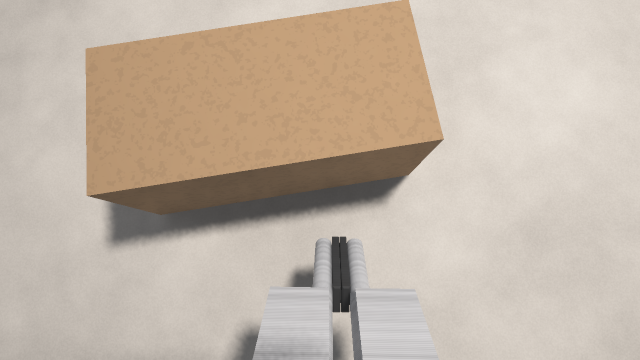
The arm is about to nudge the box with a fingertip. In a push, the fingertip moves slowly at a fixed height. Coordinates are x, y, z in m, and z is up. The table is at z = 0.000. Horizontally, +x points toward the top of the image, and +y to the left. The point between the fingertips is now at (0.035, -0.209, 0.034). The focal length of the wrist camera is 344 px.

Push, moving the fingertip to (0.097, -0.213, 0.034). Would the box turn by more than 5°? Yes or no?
Yes
